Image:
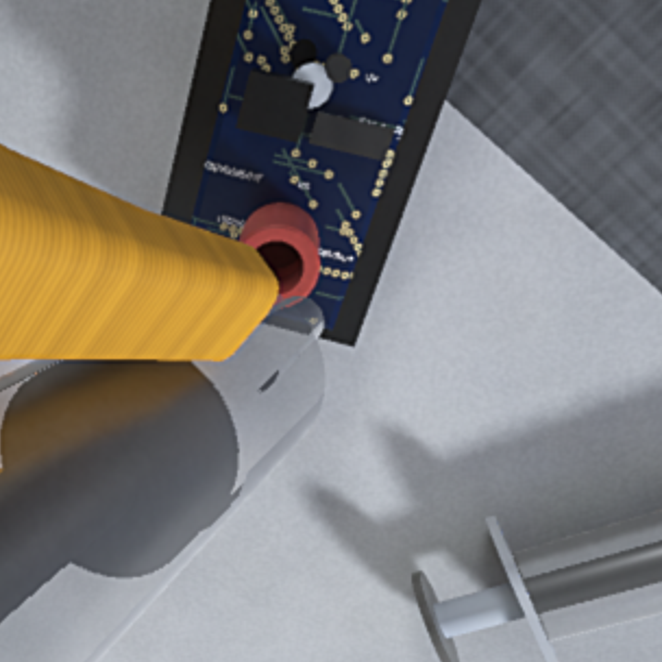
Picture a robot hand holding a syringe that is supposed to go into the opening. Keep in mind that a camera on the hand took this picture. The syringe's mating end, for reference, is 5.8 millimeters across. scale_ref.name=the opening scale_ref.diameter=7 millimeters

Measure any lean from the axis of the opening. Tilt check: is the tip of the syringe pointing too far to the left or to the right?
right
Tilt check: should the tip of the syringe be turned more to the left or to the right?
left
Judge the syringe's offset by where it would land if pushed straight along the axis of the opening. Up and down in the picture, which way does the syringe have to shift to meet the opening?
Down
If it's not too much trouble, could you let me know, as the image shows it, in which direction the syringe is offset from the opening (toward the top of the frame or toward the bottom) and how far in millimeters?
Toward the top of the frame, 2 mm
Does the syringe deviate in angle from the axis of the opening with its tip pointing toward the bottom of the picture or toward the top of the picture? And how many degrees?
down, 2 degrees
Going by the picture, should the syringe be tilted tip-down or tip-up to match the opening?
tip-up
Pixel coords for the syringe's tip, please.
(299, 320)
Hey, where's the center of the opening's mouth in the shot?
(275, 268)
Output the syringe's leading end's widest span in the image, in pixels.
50 px
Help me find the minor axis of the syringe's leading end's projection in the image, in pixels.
47 px
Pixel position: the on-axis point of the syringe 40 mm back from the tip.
(58, 499)
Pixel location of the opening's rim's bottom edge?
(272, 295)
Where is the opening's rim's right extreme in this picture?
(303, 269)
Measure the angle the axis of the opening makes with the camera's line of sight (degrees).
15 degrees
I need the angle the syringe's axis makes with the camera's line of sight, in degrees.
24 degrees
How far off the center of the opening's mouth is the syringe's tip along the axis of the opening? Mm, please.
Can't tell exactly from nearly end-on: about 25 to 37 mm. A look from the side would help.
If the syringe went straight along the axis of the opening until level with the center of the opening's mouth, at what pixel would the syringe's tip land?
(301, 250)
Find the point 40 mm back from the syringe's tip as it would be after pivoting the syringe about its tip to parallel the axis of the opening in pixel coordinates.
(292, 569)
